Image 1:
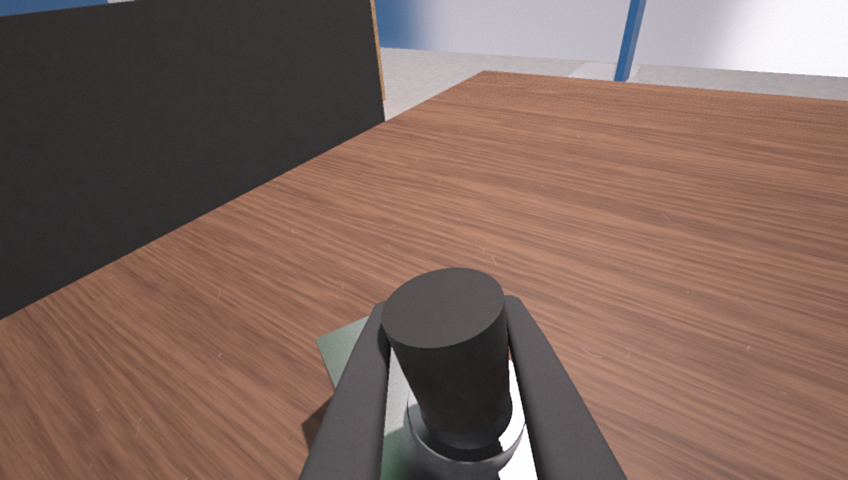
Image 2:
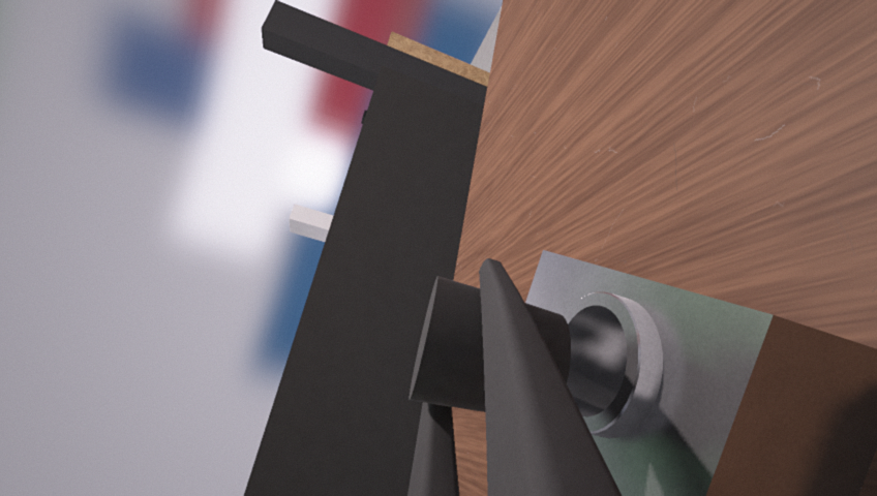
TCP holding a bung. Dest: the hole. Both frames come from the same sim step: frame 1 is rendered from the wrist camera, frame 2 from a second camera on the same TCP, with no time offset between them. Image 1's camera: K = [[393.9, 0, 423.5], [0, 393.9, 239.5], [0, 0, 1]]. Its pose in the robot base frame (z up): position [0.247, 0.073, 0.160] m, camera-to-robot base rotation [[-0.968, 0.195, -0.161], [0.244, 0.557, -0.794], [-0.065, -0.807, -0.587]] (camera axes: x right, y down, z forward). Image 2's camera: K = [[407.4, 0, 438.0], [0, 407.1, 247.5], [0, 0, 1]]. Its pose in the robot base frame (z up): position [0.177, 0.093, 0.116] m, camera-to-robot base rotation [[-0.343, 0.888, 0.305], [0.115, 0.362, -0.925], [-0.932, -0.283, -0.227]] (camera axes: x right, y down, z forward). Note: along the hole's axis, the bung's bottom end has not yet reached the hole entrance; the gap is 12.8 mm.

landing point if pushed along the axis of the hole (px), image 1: (464, 416)
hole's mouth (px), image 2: (587, 358)
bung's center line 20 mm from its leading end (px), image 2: (472, 347)
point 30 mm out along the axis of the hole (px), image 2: (486, 332)
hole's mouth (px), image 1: (465, 401)

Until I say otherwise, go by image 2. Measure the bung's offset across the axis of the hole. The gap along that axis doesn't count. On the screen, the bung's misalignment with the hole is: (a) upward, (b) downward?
(b) downward

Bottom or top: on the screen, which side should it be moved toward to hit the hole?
top
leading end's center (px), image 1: (464, 392)
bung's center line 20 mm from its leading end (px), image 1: (451, 340)
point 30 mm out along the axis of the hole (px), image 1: (465, 339)
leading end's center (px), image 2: (549, 364)

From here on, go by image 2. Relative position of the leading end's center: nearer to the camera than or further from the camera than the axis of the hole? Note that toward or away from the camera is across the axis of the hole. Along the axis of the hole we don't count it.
nearer

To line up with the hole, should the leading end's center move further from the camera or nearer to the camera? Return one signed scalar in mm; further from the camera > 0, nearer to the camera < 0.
3.0

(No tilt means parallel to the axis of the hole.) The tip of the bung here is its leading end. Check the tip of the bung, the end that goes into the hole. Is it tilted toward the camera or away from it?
Toward the camera

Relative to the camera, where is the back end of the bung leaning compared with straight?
Away from the camera
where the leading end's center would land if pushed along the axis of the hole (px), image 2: (591, 375)
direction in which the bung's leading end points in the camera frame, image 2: [0.97, 0.23, 0.03]

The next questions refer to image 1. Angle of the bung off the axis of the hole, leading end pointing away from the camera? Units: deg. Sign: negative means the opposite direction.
-7

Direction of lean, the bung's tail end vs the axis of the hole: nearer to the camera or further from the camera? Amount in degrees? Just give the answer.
7° further
